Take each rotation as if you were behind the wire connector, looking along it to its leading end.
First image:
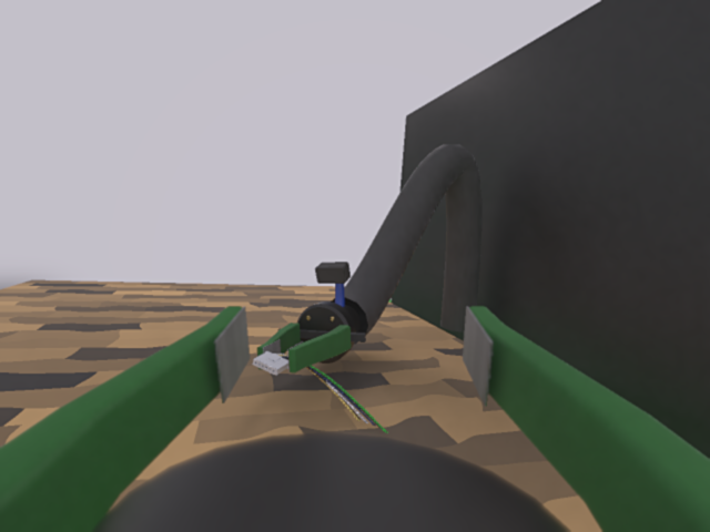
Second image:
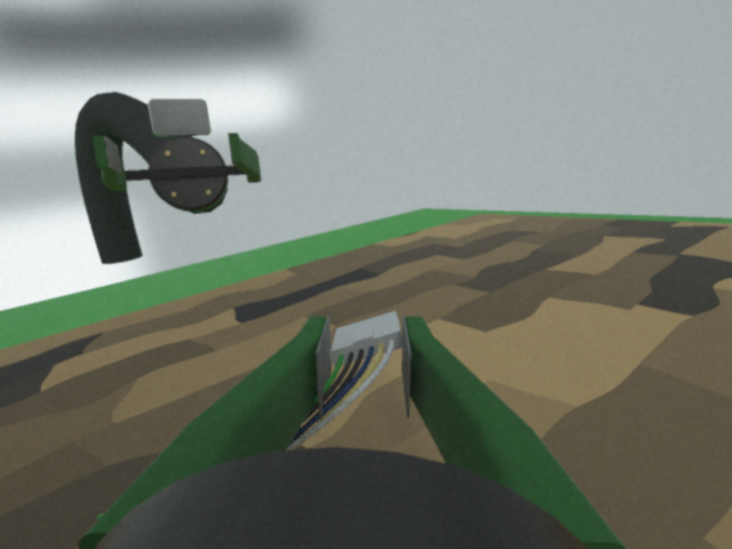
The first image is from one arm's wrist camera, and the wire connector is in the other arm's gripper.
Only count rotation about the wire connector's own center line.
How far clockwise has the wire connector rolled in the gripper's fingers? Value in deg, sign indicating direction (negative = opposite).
-18
